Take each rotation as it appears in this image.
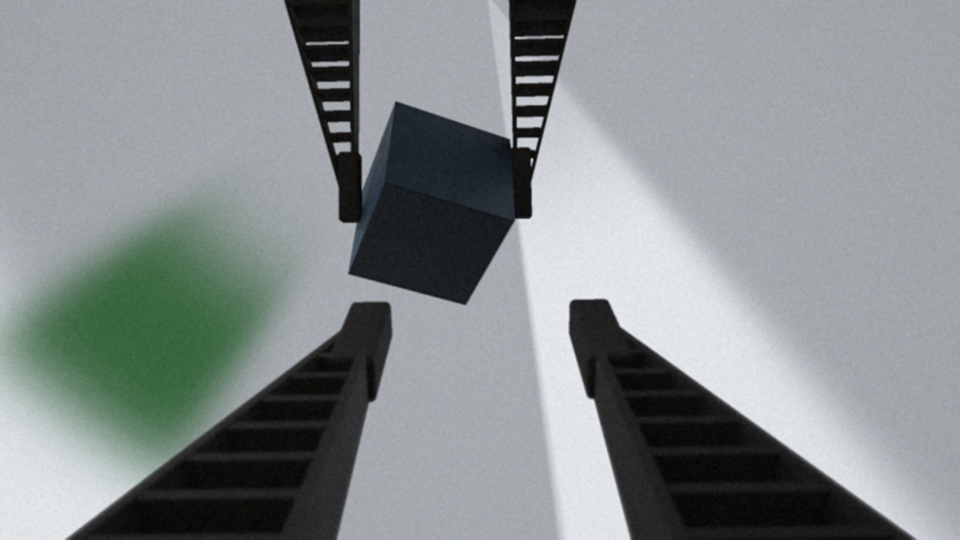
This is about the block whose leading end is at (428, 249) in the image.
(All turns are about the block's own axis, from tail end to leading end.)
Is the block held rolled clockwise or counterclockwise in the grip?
Clockwise

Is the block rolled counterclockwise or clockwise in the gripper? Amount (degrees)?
23.4° clockwise
